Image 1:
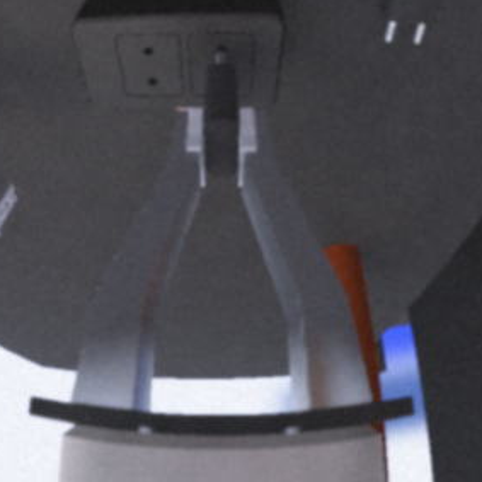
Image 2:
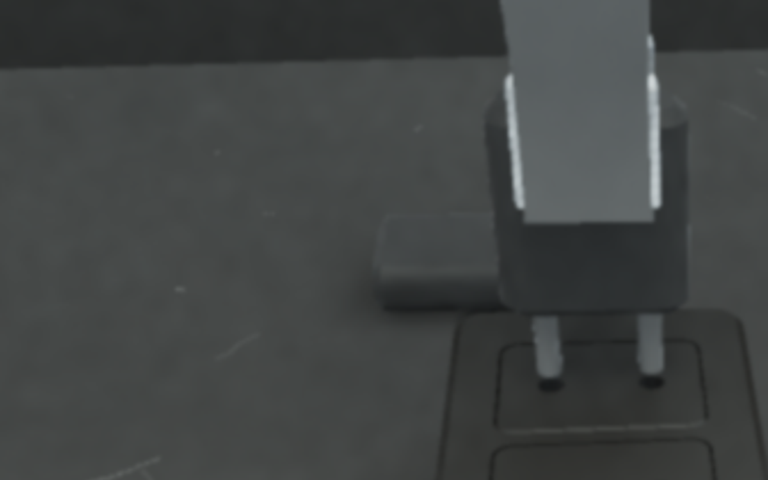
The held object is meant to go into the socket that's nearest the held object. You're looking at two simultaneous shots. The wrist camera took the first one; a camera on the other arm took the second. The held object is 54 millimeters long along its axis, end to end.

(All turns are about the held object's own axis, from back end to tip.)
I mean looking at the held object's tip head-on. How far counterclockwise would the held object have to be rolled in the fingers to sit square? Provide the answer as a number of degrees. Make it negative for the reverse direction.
0
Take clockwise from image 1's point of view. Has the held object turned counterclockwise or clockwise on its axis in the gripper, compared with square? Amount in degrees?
0°
